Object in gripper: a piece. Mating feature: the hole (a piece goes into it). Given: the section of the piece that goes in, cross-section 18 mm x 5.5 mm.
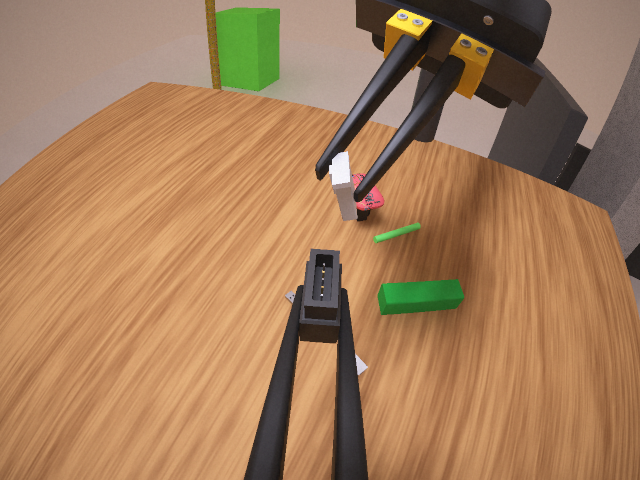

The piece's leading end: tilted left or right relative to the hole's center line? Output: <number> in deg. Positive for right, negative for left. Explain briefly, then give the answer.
Leading end at (349, 204)
10 mm back along its center line: (344, 184)
If it were straight, that would be at (351, 184)
The difference has a component of 7.3 px left
At about 2.74 px/mm, that's 7.3 / 2.74 = 2.7 mm
Its tail end leans asin(2.7 / 10) = 16° that way, so its leading end points right
Final answer: +16

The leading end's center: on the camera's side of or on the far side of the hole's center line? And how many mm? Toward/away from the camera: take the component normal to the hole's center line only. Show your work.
Leading end at (349, 204), hole at (323, 276)
Gap along the axis ≈ 1.8 mm
Pushed straight in, it lands at (348, 208)
Its miss has a component of 70.1 px away from the camera
Scale that way ≈ 2.1 px/mm
Offset = 70.1 / 2.1 = 33.4 mm
Final answer: far side, 33.4 mm

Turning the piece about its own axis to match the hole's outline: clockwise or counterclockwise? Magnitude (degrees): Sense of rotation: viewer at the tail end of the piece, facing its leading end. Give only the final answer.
clockwise, 2°

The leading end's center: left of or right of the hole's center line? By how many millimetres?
right, 6.3 mm

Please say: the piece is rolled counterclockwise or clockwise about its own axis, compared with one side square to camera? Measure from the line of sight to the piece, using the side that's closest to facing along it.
clockwise

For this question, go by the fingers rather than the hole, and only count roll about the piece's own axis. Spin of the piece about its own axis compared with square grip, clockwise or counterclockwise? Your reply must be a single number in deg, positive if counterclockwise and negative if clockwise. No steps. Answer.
+34
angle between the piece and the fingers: 74°
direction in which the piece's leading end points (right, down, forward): [0.24, 0.69, 0.68]
